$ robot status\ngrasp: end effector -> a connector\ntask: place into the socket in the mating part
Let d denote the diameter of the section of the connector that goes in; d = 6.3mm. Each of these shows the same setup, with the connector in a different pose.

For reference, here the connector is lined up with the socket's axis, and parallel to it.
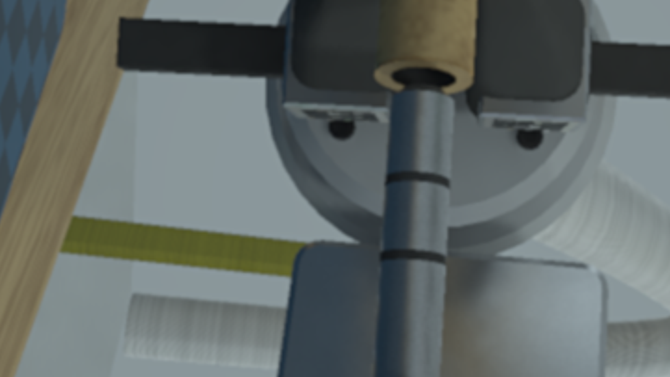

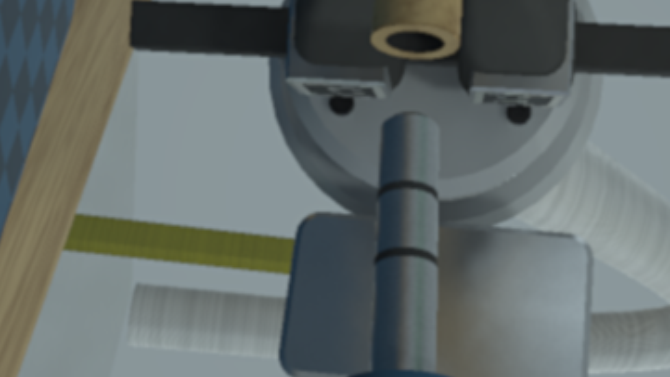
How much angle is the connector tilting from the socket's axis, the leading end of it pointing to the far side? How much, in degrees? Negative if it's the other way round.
15
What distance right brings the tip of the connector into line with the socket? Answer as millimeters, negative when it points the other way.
0.0
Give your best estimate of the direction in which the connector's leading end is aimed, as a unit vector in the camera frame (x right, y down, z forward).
[0.01, -0.88, 0.47]
